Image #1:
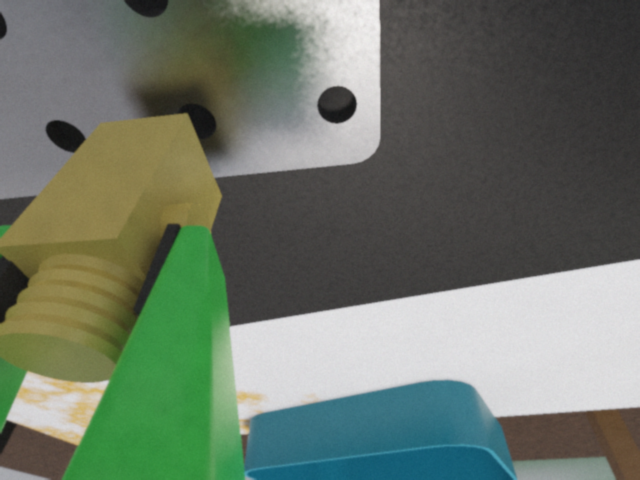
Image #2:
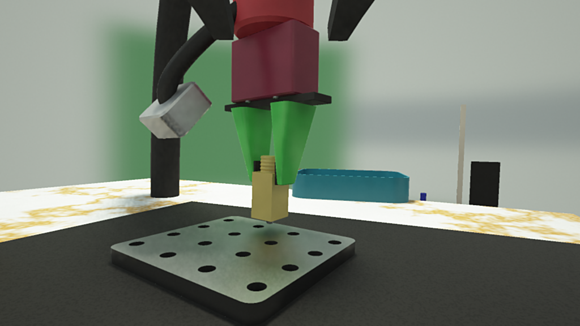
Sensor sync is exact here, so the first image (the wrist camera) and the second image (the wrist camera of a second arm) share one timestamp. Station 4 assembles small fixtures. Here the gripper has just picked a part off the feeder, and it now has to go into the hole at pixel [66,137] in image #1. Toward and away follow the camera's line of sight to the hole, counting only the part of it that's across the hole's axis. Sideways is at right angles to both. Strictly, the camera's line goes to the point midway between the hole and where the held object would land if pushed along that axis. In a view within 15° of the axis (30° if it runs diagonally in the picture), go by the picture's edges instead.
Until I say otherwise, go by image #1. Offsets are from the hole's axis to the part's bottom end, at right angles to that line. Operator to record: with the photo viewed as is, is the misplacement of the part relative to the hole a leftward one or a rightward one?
Rightward
